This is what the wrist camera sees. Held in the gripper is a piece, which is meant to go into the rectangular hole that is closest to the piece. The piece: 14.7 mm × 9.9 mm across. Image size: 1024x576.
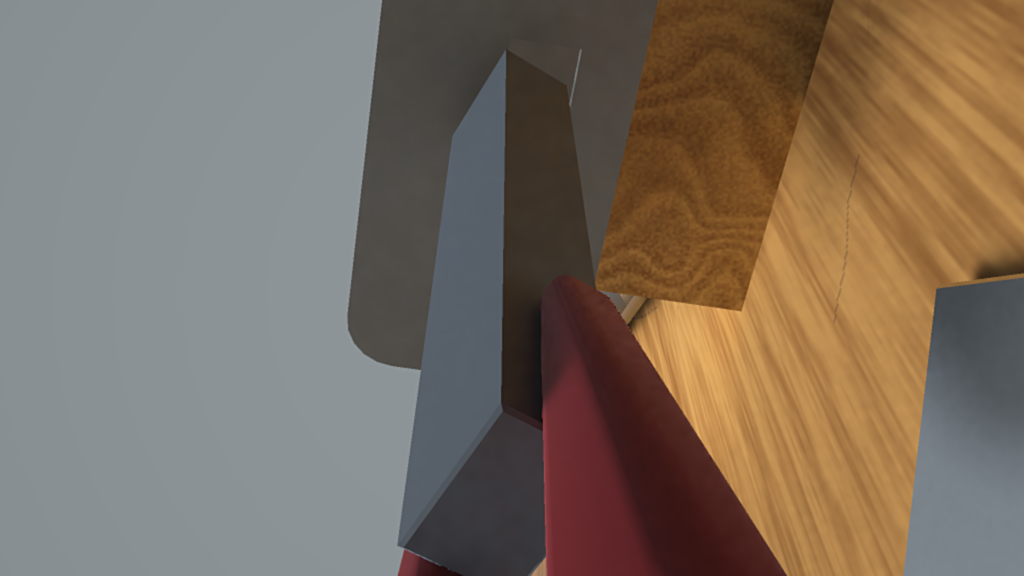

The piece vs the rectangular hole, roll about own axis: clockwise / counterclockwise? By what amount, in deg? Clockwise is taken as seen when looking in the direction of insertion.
22.1° clockwise
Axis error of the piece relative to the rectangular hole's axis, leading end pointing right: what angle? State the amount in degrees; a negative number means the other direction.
0.0
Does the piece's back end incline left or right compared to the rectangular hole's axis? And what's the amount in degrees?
0.0°
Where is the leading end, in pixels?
(508, 110)
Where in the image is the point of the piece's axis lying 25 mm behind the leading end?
(508, 177)
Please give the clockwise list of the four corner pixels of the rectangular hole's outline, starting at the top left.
(510, 37), (581, 49), (562, 148), (494, 137)
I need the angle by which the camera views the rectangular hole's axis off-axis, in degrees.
17.9
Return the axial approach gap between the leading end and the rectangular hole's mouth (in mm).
6
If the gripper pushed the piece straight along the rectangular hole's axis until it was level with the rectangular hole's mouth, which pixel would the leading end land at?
(509, 96)
